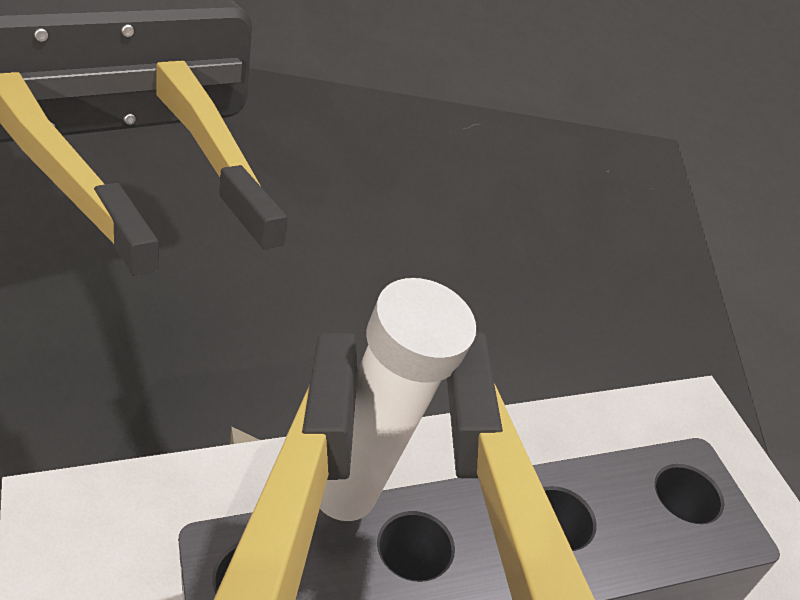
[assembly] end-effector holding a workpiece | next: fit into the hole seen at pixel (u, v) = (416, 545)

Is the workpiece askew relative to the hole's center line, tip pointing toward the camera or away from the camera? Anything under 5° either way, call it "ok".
ok

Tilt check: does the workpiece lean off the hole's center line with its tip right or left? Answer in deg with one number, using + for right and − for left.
-9

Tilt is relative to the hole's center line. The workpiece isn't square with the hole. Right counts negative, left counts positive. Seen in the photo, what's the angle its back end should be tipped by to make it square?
9°

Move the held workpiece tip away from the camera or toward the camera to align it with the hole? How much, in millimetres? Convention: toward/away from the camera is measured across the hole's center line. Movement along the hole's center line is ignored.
4.4 mm toward

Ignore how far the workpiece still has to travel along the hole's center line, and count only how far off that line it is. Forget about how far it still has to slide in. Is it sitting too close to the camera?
No
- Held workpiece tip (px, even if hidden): (343, 492)
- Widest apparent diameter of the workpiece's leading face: 60 px
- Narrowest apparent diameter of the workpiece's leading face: 52 px
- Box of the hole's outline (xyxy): [380, 513, 452, 579]
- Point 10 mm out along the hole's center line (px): (421, 525)
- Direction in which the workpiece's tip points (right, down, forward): [-0.29, 0.66, 0.70]
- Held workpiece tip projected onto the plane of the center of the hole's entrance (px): (339, 513)
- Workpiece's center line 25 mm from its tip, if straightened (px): (352, 434)
